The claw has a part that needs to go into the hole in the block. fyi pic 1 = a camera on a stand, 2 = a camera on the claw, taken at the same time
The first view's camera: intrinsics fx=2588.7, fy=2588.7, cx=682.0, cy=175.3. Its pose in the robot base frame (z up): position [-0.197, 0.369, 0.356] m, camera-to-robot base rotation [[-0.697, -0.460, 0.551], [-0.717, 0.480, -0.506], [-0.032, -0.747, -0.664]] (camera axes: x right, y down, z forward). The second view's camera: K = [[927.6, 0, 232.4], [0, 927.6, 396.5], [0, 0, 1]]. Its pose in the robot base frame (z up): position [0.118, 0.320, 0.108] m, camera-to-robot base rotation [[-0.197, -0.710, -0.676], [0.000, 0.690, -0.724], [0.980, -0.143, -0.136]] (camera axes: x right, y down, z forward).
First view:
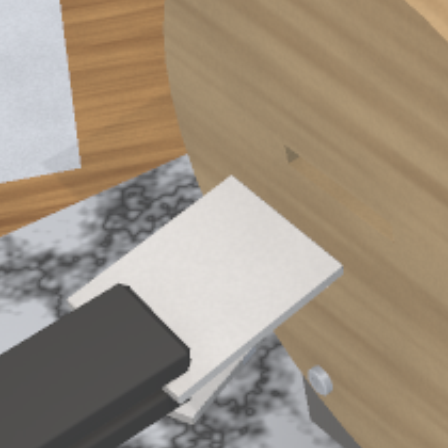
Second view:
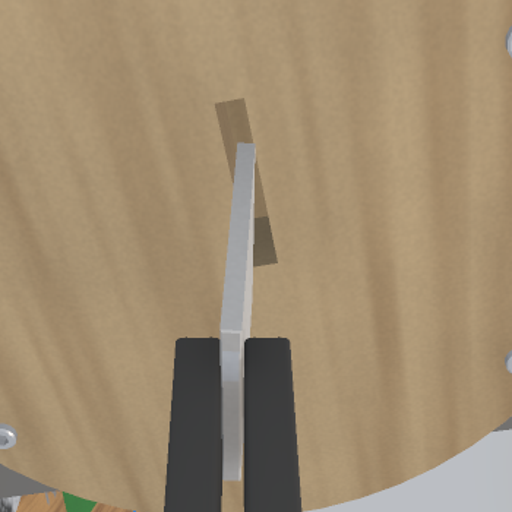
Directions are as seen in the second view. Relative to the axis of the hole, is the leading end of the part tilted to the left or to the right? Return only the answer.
Right
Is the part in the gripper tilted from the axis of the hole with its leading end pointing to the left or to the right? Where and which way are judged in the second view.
Right
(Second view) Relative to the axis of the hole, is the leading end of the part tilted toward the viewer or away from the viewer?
Toward
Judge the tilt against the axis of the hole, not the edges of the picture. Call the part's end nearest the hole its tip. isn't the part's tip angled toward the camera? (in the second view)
yes
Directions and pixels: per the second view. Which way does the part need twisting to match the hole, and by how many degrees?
Counterclockwise, 11°
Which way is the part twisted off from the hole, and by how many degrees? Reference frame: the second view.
Clockwise, 11°
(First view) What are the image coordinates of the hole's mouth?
[338, 193]
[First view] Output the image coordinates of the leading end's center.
[287, 223]
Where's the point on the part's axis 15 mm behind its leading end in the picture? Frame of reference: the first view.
[212, 282]
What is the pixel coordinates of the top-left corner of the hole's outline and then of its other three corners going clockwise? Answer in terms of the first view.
[284, 144], [391, 224], [394, 243], [288, 163]
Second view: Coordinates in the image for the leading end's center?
[245, 223]
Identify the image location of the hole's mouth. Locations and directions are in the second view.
[248, 188]
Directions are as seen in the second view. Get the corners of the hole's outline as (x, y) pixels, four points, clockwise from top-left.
[214, 103], [244, 97], [277, 263], [251, 267]
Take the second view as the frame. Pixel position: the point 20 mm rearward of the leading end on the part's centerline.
[237, 333]
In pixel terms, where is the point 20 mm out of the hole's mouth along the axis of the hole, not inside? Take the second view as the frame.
[250, 276]
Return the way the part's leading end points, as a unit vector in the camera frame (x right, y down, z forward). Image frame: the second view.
[0.06, -0.75, 0.66]
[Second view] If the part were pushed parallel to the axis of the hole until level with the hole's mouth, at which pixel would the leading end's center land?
[244, 185]
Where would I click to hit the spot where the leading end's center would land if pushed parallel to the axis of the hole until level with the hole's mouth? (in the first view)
[336, 193]
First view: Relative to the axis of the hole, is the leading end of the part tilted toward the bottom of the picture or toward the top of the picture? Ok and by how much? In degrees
6° up
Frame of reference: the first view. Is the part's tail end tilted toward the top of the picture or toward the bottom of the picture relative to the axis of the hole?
Down
